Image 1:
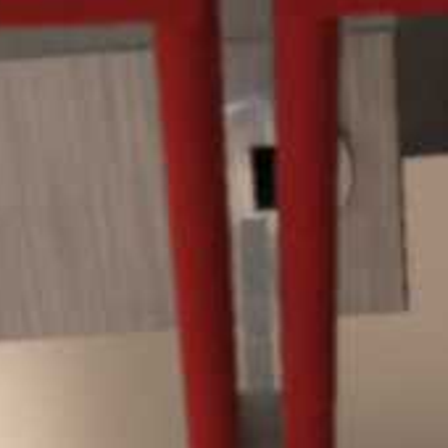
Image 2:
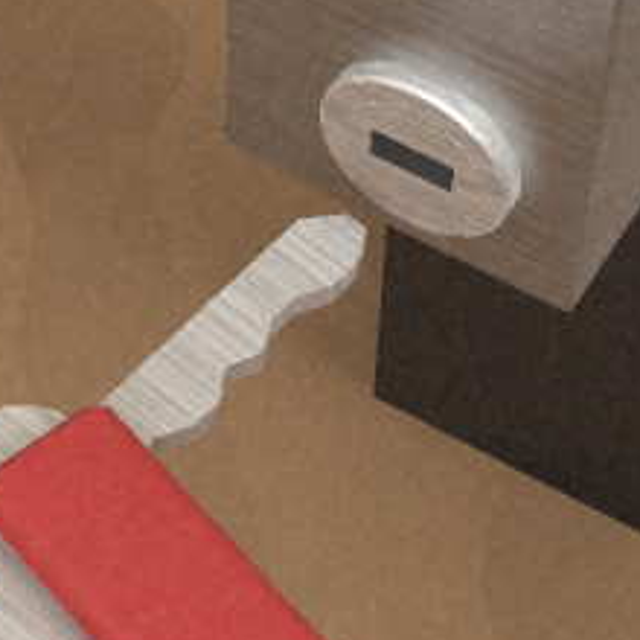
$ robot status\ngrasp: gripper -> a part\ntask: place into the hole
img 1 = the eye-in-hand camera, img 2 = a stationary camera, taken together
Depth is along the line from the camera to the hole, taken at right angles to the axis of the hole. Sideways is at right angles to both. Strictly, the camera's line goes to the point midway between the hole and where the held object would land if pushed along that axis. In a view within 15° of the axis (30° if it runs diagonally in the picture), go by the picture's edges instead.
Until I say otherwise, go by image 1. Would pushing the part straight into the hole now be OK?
No. Tilt the part's rear end 10° toward the viewer, pivoting on its tip. Twist it 3° anticlockwise, as seen from its rear end. Shift the part 1.7 mm to the right. Then guide it straight in.

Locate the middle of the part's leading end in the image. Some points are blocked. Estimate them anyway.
x=253, y=226

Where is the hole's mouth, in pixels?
x=268, y=177

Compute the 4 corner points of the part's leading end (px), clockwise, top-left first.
x=239, y=218, x=266, y=217, x=266, y=233, x=240, y=234

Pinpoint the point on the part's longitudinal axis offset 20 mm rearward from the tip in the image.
x=258, y=364

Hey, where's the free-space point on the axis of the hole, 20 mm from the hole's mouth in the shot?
x=272, y=280

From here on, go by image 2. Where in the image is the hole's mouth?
x=411, y=160

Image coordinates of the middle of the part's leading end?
x=355, y=230

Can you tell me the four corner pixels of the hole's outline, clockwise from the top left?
x=371, y=128, x=454, y=168, x=451, y=192, x=369, y=153

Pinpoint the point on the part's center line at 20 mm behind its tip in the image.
x=191, y=384

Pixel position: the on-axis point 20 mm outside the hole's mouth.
x=289, y=329

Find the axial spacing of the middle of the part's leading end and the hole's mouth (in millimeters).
9.9

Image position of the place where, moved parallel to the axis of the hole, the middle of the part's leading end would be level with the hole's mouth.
x=415, y=149

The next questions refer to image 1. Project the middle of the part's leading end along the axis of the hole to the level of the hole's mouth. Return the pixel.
x=251, y=177
